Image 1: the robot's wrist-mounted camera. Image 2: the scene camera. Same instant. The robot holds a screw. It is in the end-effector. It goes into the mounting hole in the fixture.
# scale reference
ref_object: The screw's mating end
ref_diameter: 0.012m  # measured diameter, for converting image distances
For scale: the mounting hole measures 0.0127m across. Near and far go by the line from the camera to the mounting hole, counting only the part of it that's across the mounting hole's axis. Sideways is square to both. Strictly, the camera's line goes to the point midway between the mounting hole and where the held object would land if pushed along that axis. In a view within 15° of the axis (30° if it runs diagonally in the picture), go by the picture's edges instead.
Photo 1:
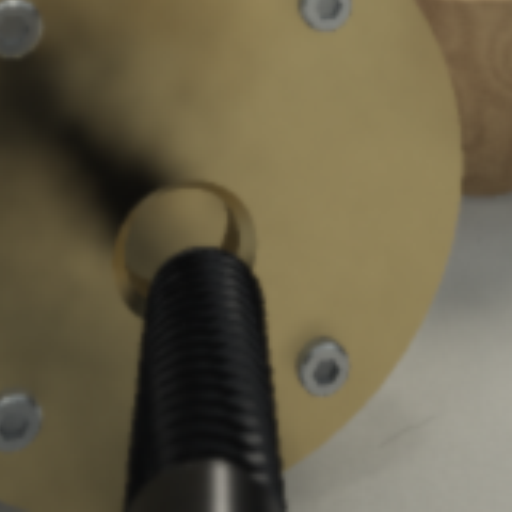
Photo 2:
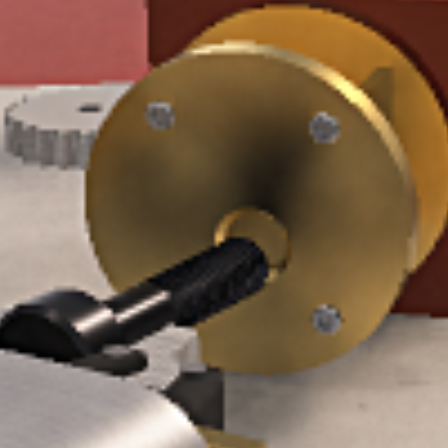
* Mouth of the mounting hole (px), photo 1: (186, 254)
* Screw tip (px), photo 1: (204, 302)
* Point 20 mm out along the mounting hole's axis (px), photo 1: (242, 370)
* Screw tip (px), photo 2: (244, 264)
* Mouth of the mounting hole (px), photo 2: (253, 246)
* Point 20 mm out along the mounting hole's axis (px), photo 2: (220, 281)
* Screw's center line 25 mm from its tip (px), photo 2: (170, 303)
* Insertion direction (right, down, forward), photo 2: [0.21, -0.34, 0.92]
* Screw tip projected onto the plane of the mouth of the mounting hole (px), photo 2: (254, 253)
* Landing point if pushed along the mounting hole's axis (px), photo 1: (188, 268)
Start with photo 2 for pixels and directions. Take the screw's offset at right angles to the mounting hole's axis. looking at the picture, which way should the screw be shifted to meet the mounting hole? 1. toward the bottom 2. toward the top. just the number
2
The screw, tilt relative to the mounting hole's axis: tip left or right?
Right
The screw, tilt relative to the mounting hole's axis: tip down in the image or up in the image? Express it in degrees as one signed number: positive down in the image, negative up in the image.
2
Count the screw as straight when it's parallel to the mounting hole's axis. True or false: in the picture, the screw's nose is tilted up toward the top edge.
False
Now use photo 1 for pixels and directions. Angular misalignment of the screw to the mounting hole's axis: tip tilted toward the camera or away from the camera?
Away
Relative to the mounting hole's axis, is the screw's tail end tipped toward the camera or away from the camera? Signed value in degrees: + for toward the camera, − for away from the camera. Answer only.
8
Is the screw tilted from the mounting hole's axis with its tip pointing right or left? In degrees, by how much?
13 deg right
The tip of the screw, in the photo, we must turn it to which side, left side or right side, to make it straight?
left
